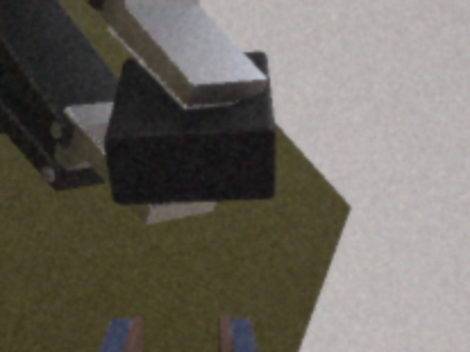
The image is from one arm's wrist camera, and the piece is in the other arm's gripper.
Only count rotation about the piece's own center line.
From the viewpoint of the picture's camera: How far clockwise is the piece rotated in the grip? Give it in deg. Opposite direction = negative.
-22
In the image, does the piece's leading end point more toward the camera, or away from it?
toward
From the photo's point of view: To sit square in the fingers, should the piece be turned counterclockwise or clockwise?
clockwise
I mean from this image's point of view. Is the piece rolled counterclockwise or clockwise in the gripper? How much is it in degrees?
22° counterclockwise
